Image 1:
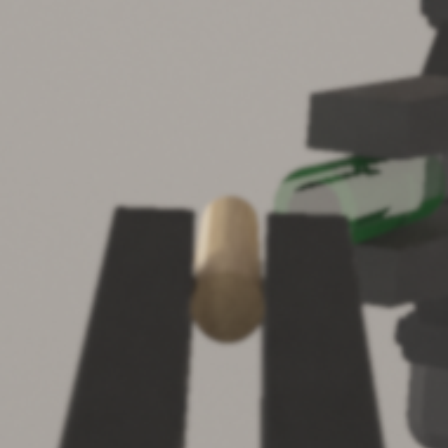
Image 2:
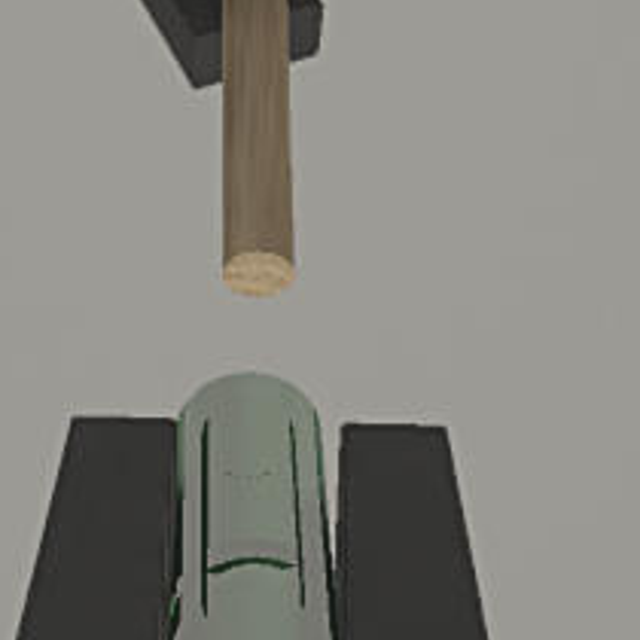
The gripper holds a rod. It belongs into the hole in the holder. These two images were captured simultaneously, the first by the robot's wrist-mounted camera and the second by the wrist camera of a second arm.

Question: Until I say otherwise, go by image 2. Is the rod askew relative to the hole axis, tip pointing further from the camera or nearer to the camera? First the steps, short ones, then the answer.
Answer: Tip at [258, 274]
30 mm back along its center line: [254, 15]
If it were straight, that would be at [252, 123]
The difference has a component of 118.9 px nearer to the camera
At about 9.87 px/mm, that's 118.9 / 9.87 = 12.0 mm
Its back end leans asin(12.0 / 30) = 24° that way, so its tip points further from the camera
So: Further
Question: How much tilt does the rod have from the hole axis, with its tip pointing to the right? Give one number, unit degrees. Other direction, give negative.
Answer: -1
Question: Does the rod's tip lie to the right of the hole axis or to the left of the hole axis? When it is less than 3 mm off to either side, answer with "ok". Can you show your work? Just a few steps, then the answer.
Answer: Tip at [258, 274], hole at [248, 435]
Gap along the axis ≈ 24.6 mm
Pushed straight in, it lands at [265, 436]
Its miss has a component of 17.3 px to the right
Scale that way ≈ 13.78 px/mm
Offset = 17.3 / 13.78 = 1.3 mm
So: ok
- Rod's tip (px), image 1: [230, 223]
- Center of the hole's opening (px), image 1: [314, 210]
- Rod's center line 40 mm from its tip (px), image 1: [227, 300]
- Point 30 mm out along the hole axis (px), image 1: [209, 242]
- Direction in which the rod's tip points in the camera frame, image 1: [0.02, 0.01, 1.00]
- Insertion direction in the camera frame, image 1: [0.42, 0.03, 0.91]
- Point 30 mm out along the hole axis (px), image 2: [242, 243]
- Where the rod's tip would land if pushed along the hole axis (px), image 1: [314, 199]
